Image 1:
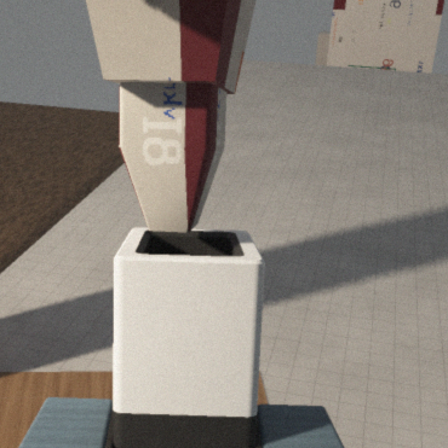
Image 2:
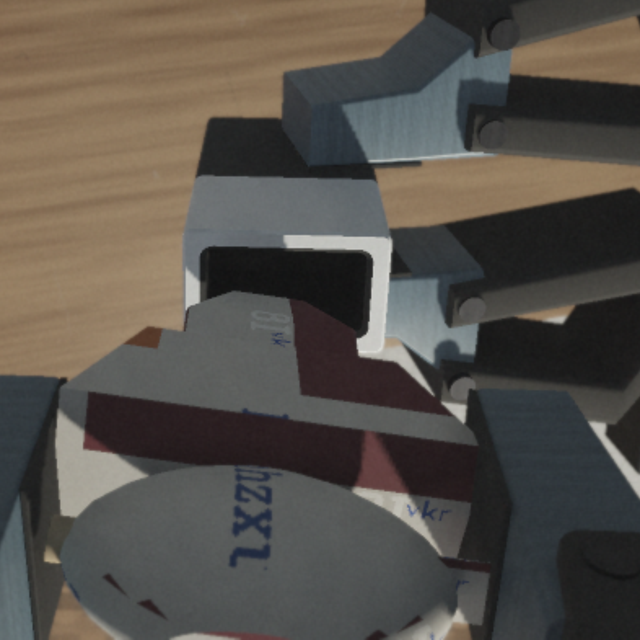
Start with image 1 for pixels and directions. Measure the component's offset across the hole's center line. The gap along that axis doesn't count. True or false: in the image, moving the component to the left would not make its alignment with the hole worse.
False

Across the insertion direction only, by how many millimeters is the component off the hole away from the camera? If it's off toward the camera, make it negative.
+2.5 mm
